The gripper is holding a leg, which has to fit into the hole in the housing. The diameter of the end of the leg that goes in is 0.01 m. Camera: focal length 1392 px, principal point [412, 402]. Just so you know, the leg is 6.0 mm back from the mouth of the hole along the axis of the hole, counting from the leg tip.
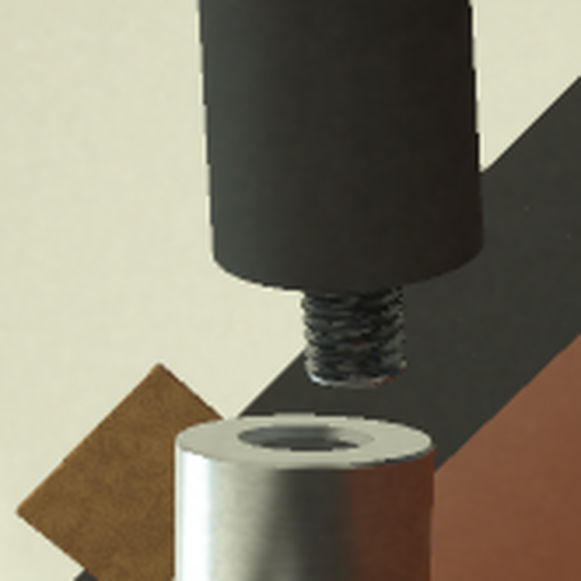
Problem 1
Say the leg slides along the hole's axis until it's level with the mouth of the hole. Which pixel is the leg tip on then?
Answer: [354, 428]
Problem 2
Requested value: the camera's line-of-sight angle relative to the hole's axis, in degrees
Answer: 79.0°
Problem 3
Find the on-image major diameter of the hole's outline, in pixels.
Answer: 114 px
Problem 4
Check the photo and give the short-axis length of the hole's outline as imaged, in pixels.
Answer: 22 px
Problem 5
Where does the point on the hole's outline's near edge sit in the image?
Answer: [304, 448]
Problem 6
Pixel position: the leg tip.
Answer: [355, 368]
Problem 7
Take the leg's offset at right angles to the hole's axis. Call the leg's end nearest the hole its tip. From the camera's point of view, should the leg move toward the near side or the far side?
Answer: Toward the near side.
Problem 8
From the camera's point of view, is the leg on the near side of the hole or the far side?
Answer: The far side.
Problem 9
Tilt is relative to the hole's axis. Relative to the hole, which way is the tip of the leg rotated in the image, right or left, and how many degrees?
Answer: Right, 4.5 degrees
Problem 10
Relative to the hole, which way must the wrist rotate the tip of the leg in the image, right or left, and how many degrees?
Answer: Left, 4.5 degrees
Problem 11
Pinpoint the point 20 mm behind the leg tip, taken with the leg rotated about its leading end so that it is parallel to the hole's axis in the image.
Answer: [361, 161]
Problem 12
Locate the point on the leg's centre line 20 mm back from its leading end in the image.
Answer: [344, 170]
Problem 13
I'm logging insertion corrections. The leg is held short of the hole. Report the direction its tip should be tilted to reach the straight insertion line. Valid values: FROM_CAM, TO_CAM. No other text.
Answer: TO_CAM
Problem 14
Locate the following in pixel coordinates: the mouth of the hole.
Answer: [305, 437]
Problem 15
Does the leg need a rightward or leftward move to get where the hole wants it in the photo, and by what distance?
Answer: Leftward, 5 mm
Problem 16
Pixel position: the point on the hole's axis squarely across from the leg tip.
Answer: [307, 375]
